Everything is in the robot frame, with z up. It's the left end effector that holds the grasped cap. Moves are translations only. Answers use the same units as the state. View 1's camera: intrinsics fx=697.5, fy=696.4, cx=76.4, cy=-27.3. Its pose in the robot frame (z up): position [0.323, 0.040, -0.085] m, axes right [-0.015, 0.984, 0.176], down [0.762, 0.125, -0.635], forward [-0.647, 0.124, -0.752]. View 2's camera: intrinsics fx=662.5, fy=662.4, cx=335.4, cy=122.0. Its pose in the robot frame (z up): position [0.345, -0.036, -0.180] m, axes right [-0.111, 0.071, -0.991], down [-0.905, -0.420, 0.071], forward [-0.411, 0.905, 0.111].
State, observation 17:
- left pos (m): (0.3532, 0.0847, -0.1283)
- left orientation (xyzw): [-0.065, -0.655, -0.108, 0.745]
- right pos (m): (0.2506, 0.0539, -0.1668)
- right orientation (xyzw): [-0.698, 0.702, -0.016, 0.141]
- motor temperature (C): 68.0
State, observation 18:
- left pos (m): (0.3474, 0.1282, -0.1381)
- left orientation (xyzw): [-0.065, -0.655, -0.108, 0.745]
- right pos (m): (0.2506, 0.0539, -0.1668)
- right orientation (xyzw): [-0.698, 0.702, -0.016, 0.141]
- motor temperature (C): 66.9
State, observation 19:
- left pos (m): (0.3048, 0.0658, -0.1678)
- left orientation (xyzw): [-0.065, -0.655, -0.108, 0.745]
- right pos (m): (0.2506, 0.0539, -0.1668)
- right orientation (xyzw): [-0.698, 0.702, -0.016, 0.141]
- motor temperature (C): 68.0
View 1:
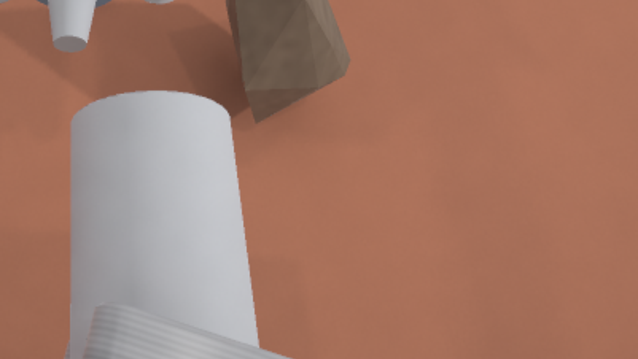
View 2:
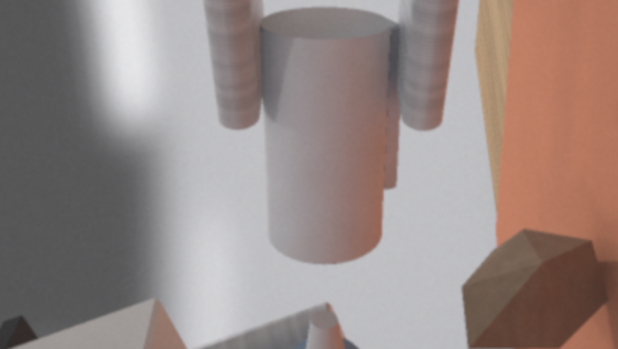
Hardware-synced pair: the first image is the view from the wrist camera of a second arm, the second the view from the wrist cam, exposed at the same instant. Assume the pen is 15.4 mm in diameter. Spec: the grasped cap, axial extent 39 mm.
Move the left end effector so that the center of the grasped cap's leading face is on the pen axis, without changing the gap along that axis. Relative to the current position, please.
(-0.0001, -0.0108, -0.0006)
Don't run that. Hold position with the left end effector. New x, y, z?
(0.3048, 0.0658, -0.1678)
